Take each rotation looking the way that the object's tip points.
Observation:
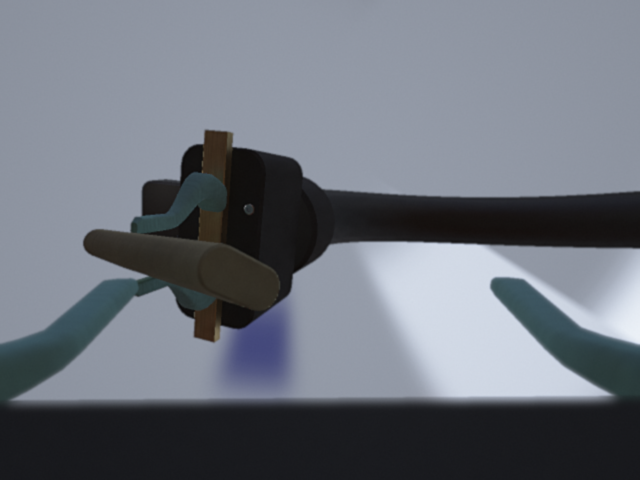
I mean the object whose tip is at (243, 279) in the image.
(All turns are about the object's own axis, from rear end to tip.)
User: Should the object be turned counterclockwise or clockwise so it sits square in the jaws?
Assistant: Clockwise
